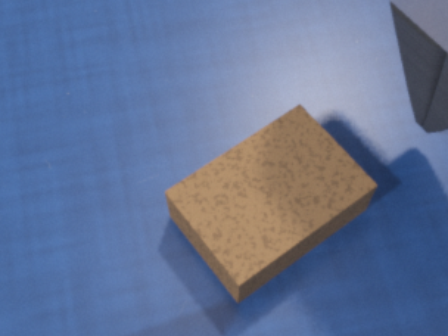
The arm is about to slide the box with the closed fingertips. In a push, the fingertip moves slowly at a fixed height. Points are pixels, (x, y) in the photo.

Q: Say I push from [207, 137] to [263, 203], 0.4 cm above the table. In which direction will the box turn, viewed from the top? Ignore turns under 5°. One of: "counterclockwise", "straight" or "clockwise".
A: straight
